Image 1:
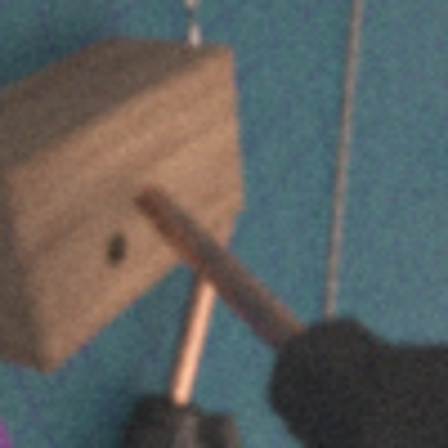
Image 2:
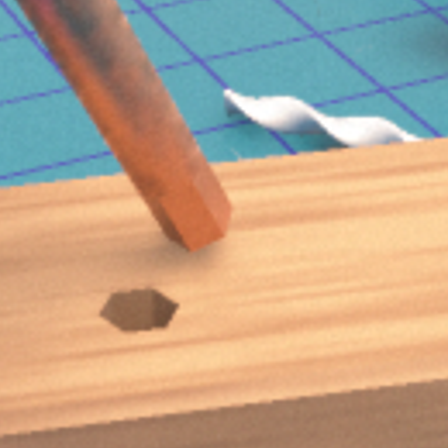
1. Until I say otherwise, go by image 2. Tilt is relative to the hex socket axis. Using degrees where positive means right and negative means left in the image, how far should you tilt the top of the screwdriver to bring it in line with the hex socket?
21.1°
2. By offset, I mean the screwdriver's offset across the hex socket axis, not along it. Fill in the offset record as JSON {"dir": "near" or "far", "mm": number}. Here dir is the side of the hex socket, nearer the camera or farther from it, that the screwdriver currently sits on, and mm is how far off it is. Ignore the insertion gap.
{"dir": "far", "mm": 10.2}
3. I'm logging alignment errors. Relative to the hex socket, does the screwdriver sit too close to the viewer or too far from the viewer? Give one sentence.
It sits too far from the viewer.
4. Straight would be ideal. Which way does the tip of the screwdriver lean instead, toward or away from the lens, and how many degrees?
Away from the lens, 19.5°
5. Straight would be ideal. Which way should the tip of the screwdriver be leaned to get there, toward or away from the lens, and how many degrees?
Toward the lens, 19.5°
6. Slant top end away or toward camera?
away
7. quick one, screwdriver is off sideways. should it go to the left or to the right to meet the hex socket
to the left
